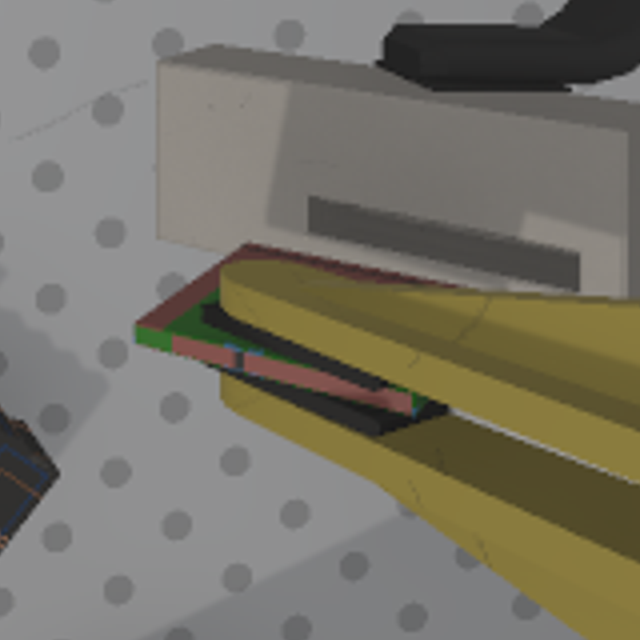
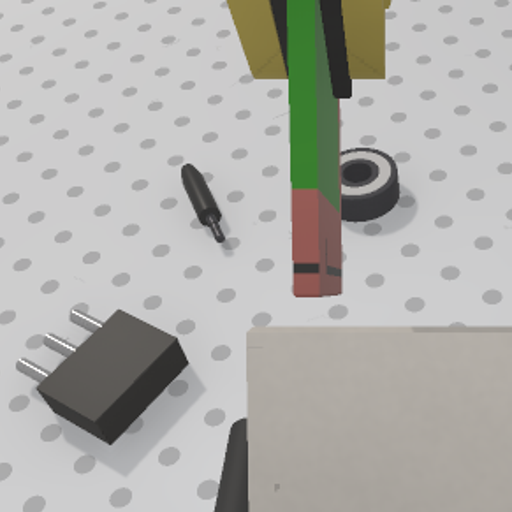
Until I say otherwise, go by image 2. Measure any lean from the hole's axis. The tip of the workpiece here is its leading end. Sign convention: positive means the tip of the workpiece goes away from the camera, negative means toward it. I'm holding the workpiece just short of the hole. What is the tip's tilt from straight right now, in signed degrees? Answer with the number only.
5
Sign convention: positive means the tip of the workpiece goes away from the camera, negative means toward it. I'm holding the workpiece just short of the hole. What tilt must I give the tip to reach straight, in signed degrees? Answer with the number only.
-5
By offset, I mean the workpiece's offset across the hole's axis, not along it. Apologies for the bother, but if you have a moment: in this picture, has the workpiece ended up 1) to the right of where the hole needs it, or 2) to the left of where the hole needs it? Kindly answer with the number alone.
2
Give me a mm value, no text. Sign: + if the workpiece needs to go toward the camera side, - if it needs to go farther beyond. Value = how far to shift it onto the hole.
5.8
